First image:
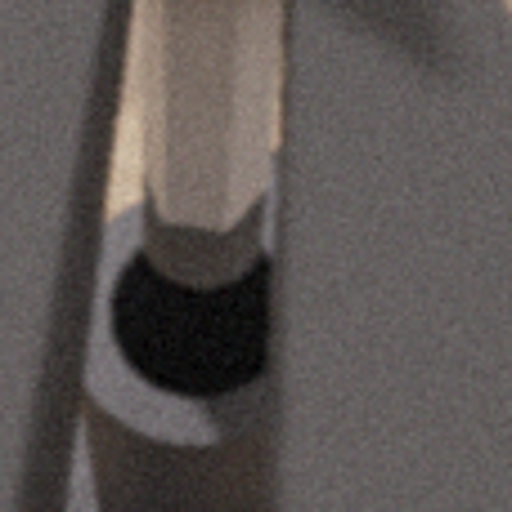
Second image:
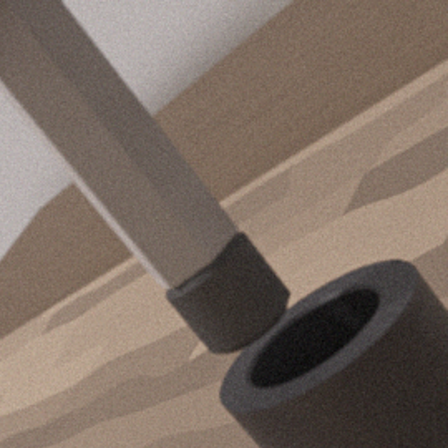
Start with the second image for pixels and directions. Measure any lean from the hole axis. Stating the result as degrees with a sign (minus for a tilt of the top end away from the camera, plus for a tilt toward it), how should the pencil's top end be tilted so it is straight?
+2°
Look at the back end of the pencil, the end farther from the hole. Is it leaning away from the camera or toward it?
Away
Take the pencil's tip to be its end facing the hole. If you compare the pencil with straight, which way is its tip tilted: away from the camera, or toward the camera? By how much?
Toward the camera, 2 degrees
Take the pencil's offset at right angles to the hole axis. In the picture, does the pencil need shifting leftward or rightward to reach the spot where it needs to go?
It needs shifting rightward.
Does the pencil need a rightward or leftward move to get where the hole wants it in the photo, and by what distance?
Rightward, 3.2 mm
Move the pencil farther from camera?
No
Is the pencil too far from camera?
Yes
